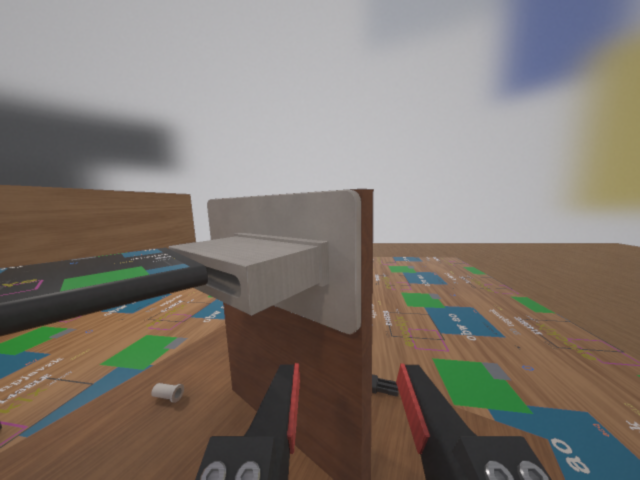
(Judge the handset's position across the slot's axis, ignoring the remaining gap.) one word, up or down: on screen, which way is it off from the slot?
up
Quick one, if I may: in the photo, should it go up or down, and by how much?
Down, 8.2 mm
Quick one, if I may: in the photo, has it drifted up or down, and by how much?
Up, 8.2 mm
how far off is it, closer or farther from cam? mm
farther, 2.5 mm
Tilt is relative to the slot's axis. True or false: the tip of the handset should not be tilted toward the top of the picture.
False
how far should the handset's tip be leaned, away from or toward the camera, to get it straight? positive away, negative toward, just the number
+6°
